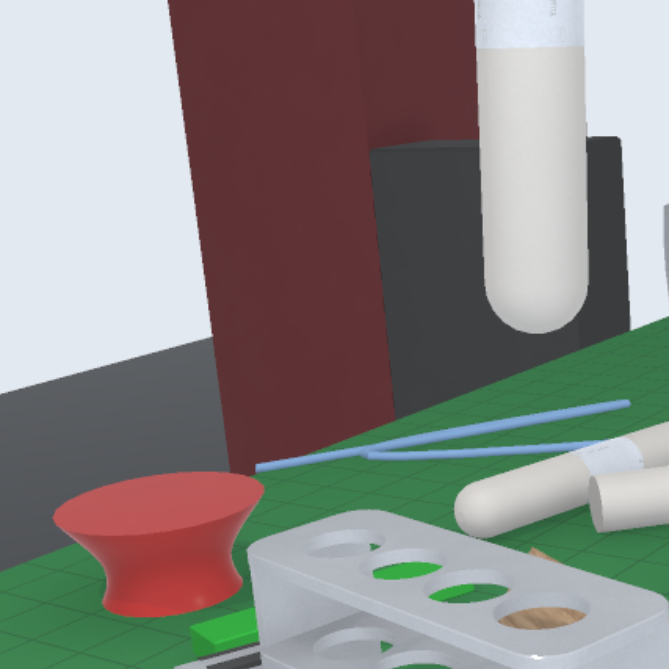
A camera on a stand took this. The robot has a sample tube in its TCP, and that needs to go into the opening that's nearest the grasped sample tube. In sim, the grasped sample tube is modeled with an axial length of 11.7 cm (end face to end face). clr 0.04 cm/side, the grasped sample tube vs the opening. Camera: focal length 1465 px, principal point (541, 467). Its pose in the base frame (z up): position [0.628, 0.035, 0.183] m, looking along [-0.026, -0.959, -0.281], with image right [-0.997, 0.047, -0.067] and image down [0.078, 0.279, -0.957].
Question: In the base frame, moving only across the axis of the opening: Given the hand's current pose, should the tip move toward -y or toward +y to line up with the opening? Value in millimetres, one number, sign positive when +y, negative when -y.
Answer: -5
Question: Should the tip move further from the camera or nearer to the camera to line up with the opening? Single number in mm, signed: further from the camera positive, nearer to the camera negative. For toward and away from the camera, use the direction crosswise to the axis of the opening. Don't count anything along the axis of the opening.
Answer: 5
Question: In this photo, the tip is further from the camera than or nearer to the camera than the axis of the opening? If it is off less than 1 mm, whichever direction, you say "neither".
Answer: Nearer
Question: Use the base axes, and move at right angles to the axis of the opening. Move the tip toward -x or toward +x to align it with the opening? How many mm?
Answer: +x, 3 mm
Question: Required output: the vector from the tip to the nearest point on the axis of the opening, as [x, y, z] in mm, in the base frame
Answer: [3.4, -5.1, 0.0]
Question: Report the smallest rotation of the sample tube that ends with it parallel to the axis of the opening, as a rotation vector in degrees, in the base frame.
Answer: [0, 2, 0]
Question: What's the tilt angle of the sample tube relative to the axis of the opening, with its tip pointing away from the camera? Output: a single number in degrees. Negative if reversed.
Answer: 0
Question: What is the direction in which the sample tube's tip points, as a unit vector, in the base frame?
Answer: [0.04, 0.00, -1.00]
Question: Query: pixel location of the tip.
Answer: (537, 331)
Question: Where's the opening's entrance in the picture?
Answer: (541, 610)
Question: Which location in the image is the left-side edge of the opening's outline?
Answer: (492, 613)
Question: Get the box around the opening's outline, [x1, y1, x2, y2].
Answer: [492, 592, 590, 629]
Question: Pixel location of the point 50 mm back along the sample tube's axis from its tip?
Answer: (531, 91)
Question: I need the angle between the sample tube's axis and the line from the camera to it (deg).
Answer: 79 deg
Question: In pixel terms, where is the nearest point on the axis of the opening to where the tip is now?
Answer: (521, 328)
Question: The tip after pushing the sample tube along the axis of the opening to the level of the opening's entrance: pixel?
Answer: (557, 617)
